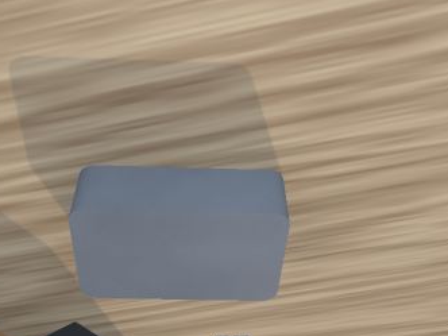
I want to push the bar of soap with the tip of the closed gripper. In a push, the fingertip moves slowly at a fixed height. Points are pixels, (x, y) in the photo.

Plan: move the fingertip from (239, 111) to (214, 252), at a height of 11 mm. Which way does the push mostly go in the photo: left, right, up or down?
down

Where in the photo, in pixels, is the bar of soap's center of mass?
(180, 235)

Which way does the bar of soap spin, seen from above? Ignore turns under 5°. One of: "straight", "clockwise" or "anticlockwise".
clockwise
